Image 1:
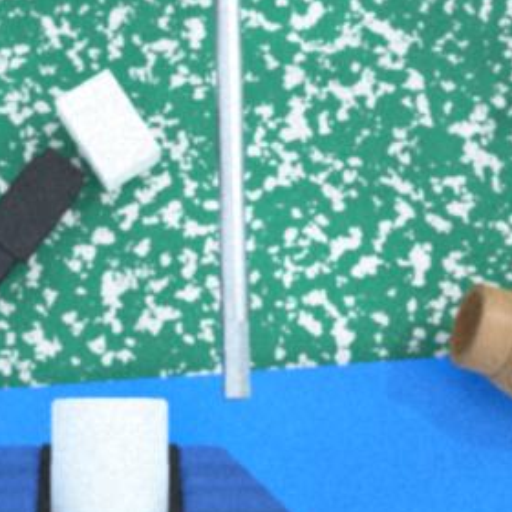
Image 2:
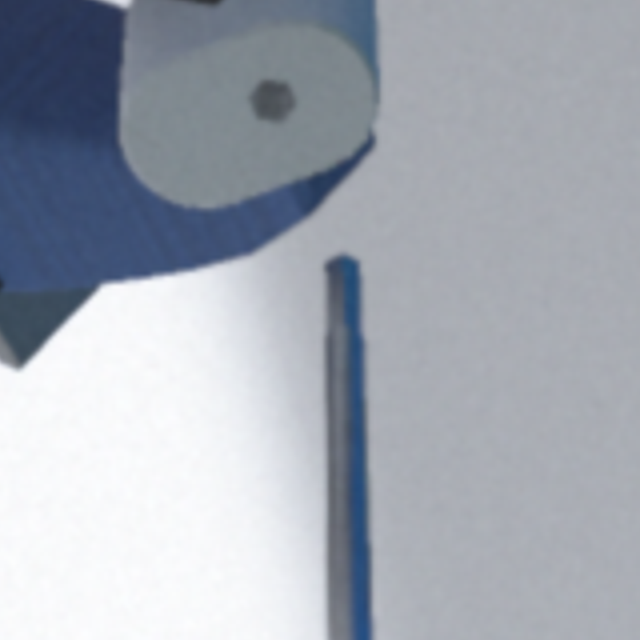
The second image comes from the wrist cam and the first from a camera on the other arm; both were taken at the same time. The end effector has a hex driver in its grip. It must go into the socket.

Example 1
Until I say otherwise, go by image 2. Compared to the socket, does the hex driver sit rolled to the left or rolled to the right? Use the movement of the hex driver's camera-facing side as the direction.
right

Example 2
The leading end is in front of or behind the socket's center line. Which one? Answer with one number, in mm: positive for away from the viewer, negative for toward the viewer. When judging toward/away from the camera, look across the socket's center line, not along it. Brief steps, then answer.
Image 2: leading end at (342, 269), socket at (272, 101)
Image 1: leading end at (236, 399), socket at (103, 401)
Let g be the gap along the axis, d the offset away from image 2's camera, and s the offset to the right in image 2
s ≈ 6.0 mm
In image 2 it looks 13.5 mm out along the axis: 0.54 g + 0.84 d - 0.03 s = 13.5
In image 1 it looks 0.2 mm out along the axis: 1.0 g + 0.01 d - 0.02 s = 0.2
Solving: g = 0.2 mm, d = 16.2 mm
Answer: 16.2
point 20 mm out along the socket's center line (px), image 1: (104, 250)
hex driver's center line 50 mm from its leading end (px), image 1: (228, 37)
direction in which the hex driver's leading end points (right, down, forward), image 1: [-0.01, 0.98, -0.20]
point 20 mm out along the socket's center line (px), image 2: (271, 254)
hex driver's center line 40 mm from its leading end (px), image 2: (349, 594)
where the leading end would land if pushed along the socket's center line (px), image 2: (342, 267)
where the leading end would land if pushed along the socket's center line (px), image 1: (236, 401)
